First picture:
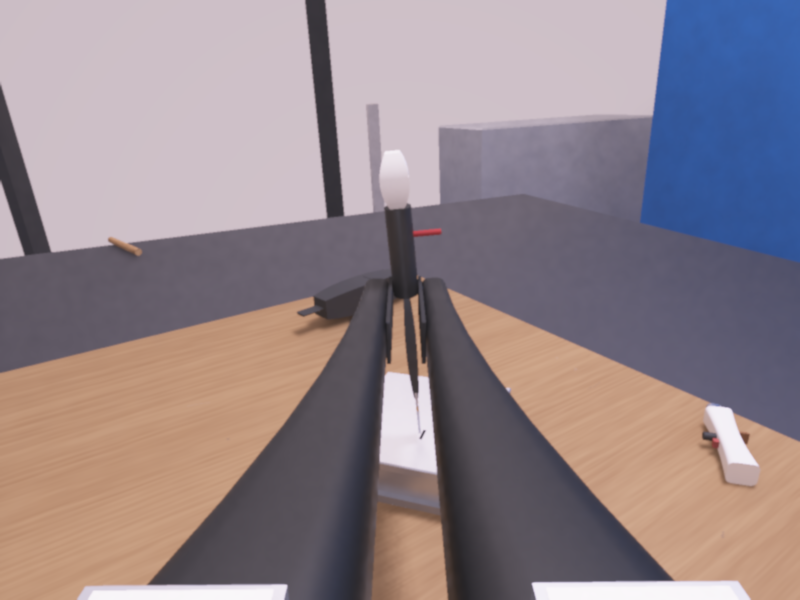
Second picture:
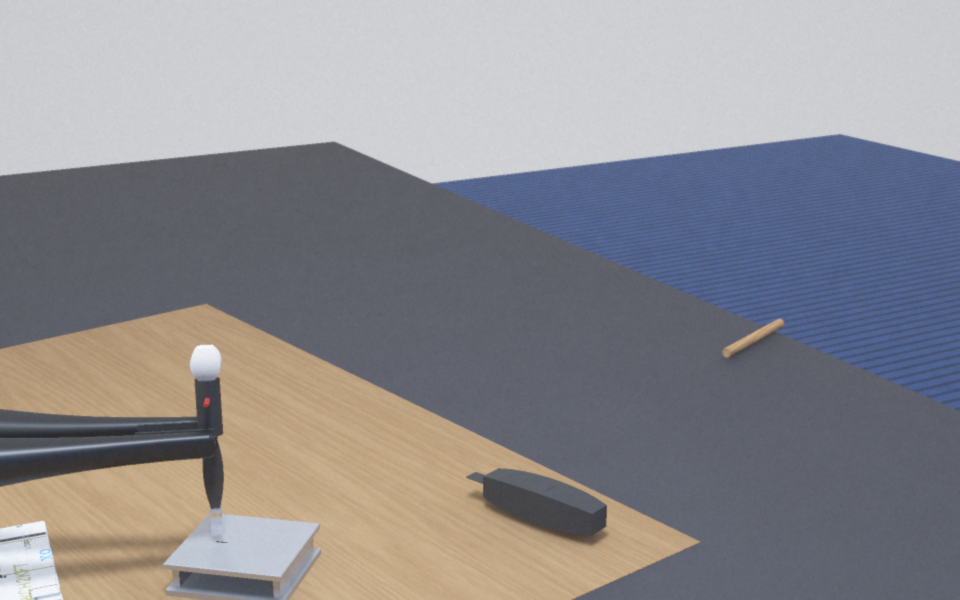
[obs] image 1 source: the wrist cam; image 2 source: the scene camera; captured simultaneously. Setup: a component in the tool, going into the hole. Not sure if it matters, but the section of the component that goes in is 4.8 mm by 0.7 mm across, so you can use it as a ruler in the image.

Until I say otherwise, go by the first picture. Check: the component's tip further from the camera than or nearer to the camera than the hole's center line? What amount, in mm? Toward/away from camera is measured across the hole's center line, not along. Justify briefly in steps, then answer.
The first picture: leading end at (419, 429), hole at (422, 434)
The second picture: leading end at (217, 534), hole at (221, 542)
Let g be the gap along the axis, d the offset away from the first picture's camera, and s the offset to the right in the first picture
s ≈ -0.9 mm
In the first picture it looks 1.6 mm out along the axis: 0.81 g + 0.58 d = 1.6
In the second picture it looks -1.4 mm across the axis (right is positive): 0.99 d - 0.11 s = -1.4
Solving: g = 3.1 mm, d = -1.5 mm
Answer: 1.5 mm nearer

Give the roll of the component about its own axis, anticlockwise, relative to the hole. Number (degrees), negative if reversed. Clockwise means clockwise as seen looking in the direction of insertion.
19

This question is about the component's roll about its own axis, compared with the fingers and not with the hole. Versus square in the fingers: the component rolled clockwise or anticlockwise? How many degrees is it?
0°

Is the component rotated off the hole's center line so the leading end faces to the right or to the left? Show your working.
Leading end at (419, 429)
50 mm back along its center line: (404, 276)
If it were straight, that would be at (413, 276)
The difference has a component of 8.6 px to the left
At about 3.63 px/mm, that's 8.6 / 3.63 = 2.4 mm
Its top leans asin(2.4 / 50) = 3° that way, so its leading end points to the right
Answer: Right
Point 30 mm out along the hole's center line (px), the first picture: (419, 348)
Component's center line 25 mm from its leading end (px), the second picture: (213, 479)
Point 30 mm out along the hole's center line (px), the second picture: (216, 477)
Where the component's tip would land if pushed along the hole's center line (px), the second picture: (218, 541)
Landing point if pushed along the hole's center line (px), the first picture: (419, 437)
